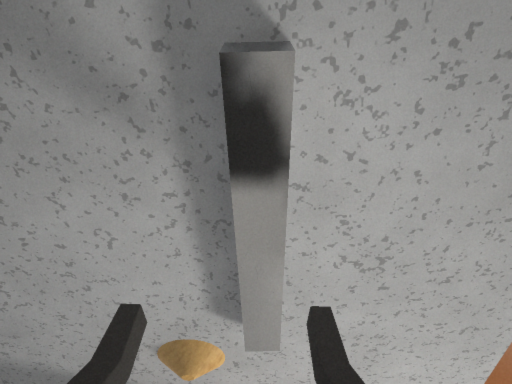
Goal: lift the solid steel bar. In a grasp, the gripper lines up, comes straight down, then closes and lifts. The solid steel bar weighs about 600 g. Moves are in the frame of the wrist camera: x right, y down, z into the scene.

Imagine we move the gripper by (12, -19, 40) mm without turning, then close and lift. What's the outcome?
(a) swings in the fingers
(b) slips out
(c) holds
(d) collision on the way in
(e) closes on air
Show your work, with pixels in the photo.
Open fingertips: (196, 245) and (317, 247)
Their height above the table: 7 mm
Way in: clear.
The fingers overlap it by 11 mm from their tips.
Width at the pads: 23 mm
Once gripped, the pads press on it head-on.
Weight: about 600 g
Center of mass: (260, 244), 4 mm horizontally from the middle of where it's gripped
The pads can hold that.
Answer: c

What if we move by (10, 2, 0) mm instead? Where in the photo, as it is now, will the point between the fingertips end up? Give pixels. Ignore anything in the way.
(251, 319)

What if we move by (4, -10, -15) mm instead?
(235, 304)
